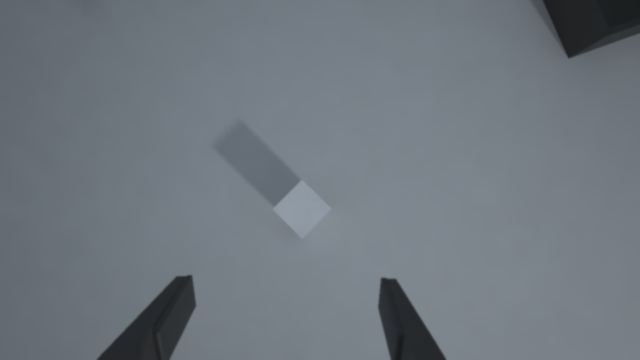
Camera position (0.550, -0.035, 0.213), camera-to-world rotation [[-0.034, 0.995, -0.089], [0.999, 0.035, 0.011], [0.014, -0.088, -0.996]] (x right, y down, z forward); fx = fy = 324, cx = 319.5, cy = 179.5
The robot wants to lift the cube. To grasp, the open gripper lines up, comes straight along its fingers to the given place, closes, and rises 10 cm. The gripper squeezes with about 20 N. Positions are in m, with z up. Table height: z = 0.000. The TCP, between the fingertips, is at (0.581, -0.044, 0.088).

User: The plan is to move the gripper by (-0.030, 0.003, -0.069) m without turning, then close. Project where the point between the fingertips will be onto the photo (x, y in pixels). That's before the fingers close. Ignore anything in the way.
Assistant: (303, 209)

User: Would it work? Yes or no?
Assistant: Yes
